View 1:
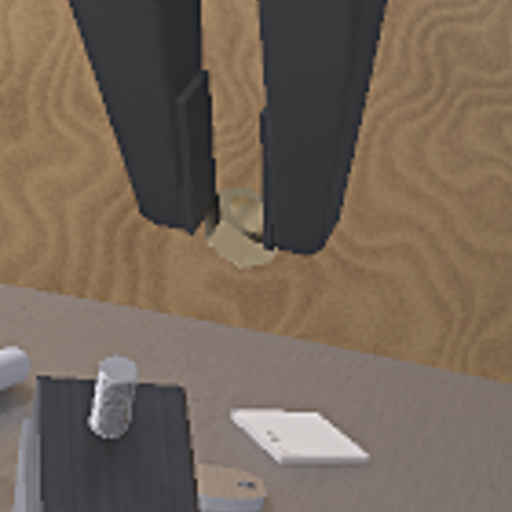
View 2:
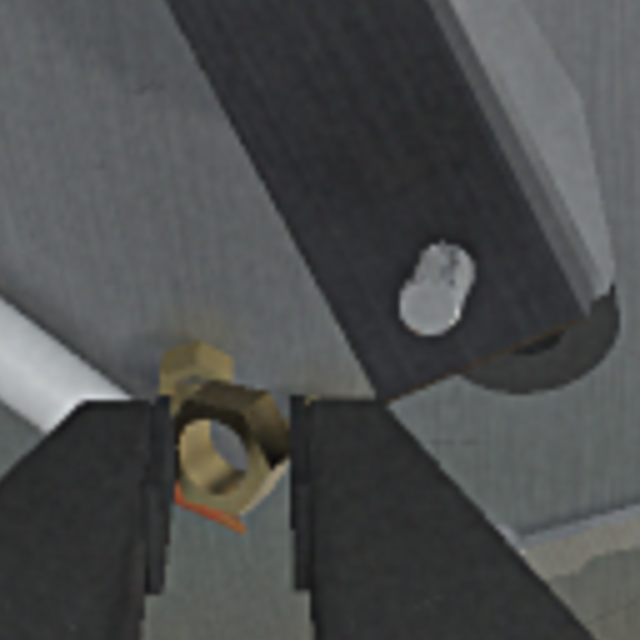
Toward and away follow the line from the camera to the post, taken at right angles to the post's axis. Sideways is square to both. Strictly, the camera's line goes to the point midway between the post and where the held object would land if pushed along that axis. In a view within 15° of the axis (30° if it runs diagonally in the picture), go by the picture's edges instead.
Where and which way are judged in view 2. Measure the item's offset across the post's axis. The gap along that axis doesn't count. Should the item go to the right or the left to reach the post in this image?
The right
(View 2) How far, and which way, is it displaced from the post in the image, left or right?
9.4 mm left
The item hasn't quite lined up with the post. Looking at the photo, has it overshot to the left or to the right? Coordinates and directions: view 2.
It has overshot to the left.
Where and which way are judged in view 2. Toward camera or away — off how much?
8.1 mm away from the camera.
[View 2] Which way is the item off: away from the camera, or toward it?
away
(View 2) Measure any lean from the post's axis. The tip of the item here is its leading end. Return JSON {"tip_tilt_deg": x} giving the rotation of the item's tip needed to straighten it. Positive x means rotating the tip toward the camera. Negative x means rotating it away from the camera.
{"tip_tilt_deg": -9}
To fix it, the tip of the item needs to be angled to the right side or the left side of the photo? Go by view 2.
It needs to be angled to the left side.
